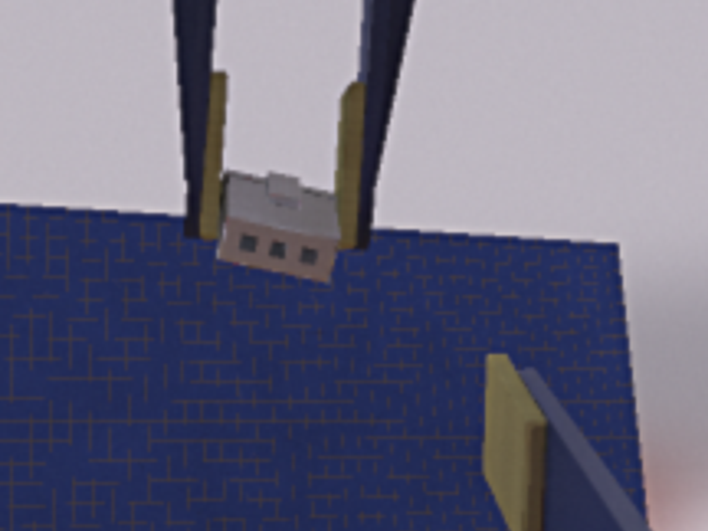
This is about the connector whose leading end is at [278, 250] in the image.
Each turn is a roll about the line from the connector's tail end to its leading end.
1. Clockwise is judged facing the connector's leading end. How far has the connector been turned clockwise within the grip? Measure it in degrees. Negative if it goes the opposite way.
8.8
